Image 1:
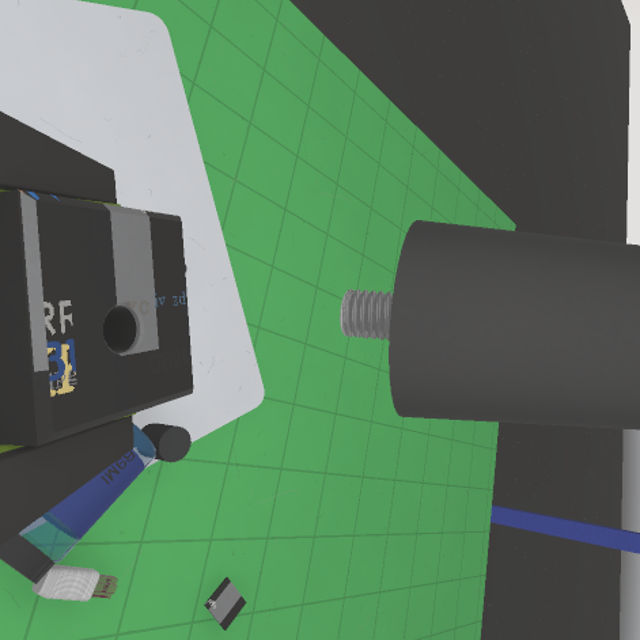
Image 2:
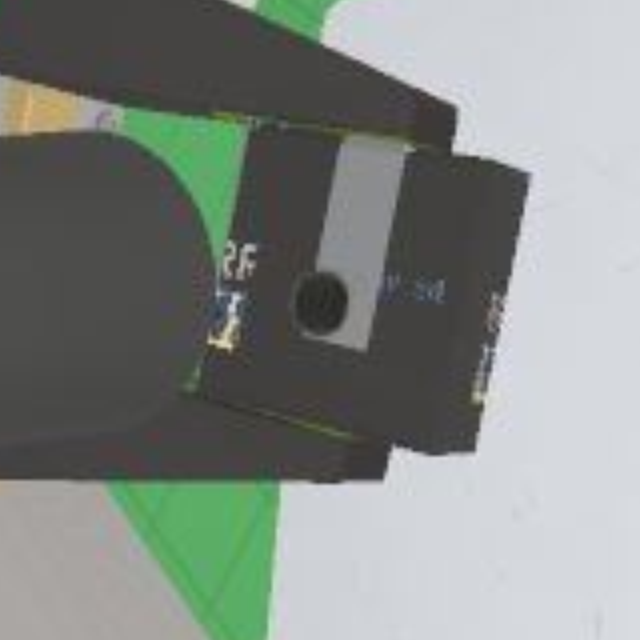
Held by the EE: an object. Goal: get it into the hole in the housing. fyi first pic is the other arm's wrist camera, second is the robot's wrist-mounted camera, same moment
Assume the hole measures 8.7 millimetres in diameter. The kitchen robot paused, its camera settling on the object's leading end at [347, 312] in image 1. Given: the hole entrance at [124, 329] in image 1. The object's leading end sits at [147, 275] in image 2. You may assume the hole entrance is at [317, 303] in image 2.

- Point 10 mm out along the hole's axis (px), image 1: [171, 327]
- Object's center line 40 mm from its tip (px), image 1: [608, 334]
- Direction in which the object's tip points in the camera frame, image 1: [-0.97, -0.07, 0.23]
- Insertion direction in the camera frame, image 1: [-0.96, 0.05, 0.27]
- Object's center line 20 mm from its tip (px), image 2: [30, 287]
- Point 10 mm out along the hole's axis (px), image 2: [280, 298]
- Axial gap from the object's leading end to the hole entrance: 42.3 mm
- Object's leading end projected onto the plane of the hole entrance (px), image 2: [331, 297]
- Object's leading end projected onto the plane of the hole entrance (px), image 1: [132, 322]

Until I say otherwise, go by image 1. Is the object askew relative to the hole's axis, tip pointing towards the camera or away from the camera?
Towards

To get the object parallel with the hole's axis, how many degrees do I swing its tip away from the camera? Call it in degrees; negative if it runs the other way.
3

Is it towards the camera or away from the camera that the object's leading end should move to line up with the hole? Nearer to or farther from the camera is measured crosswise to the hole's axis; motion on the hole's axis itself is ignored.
Towards

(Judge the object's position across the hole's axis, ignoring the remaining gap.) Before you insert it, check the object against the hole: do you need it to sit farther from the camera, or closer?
Closer

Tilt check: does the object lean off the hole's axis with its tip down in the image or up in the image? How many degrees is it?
Up, 7°

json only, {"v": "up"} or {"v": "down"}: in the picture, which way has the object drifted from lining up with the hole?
{"v": "up"}

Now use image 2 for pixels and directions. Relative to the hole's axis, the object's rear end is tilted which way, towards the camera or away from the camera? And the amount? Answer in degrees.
Towards, 1°
